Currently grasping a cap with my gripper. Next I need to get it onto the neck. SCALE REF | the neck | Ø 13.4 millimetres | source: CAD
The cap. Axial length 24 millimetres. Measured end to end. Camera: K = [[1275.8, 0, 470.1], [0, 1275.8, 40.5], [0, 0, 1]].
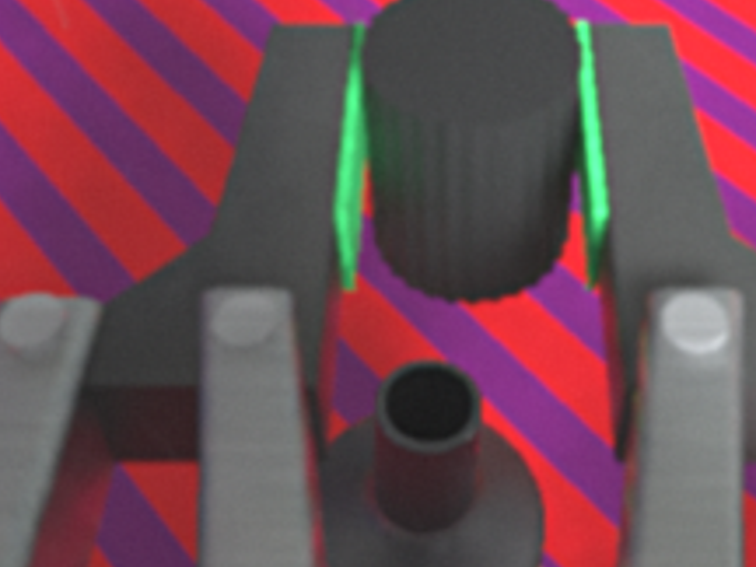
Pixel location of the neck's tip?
[429, 403]
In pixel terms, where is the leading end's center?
[471, 224]
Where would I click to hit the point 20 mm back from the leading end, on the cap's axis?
[471, 79]
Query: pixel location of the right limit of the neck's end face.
[483, 407]
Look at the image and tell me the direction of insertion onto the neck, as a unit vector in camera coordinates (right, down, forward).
[-0.06, 0.75, 0.66]
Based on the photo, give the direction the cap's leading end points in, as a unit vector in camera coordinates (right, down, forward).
[0.00, 0.75, 0.66]
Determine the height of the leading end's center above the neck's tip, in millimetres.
38 mm
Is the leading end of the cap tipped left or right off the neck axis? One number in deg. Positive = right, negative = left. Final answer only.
3.6
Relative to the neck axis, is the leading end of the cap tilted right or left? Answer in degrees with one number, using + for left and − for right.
-3.6
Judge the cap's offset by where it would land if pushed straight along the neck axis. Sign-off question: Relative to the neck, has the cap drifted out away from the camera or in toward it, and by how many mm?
In toward the camera, 4 mm
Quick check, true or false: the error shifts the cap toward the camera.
True
